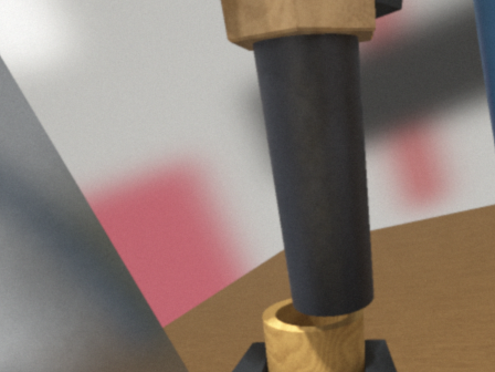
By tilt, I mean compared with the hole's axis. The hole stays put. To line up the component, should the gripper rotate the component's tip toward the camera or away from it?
Rotate the tip 4.7° toward the camera.
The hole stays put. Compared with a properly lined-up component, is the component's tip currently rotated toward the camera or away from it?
The tip is rotated 4.7° away from the camera.
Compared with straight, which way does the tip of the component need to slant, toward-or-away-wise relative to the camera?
Toward the camera
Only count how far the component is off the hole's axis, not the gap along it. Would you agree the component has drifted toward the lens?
Yes
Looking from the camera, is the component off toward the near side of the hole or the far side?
Near side
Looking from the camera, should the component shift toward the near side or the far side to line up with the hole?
Far side
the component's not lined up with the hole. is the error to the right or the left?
to the right
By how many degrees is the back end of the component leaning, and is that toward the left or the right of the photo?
3.2°, toward the left.
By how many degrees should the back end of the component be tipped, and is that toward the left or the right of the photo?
3.2°, toward the right.
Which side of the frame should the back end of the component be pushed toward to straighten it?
Right
